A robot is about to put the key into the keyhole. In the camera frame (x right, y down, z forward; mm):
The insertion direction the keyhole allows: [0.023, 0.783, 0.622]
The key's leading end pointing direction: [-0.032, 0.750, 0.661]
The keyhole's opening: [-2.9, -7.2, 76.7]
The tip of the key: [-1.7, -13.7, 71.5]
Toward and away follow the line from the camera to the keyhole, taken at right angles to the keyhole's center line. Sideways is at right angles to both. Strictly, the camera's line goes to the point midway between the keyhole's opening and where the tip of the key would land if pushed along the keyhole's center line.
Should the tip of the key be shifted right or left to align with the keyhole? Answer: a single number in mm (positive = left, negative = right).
1

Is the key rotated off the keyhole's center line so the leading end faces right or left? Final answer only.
left

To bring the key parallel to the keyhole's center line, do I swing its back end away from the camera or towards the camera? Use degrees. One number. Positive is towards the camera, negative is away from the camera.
-3
